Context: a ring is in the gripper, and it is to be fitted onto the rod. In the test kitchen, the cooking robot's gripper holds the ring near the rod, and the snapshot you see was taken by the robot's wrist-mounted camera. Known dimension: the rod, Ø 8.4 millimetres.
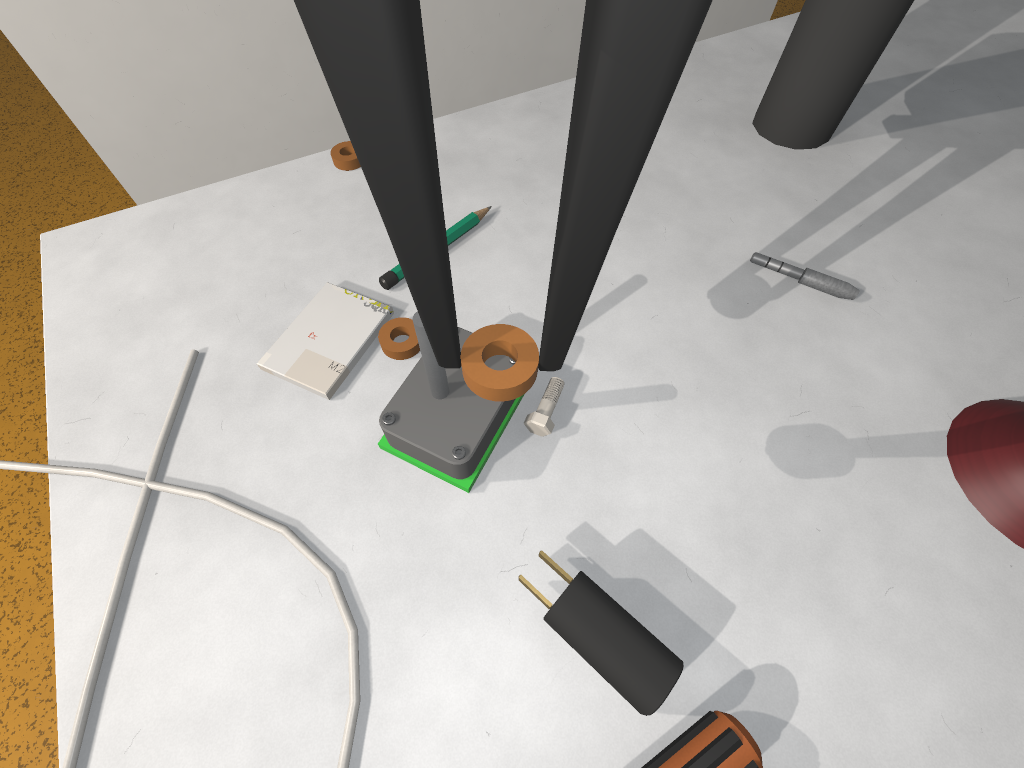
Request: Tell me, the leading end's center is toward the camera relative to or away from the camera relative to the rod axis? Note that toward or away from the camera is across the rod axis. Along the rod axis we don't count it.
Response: Toward
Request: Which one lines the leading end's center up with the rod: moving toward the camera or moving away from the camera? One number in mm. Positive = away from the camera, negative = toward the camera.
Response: 34.5
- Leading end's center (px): (500, 369)
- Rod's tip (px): (424, 318)
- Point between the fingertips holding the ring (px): (499, 364)
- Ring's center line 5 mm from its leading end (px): (499, 360)
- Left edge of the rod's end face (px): (412, 319)
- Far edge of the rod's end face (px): (423, 309)
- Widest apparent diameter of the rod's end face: 23 px
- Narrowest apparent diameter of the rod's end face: 18 px
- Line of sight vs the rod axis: 40 degrees
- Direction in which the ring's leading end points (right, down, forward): [0.01, 0.51, 0.86]
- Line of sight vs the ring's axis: 33 degrees
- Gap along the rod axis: 12.8 mm
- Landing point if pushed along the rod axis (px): (500, 389)
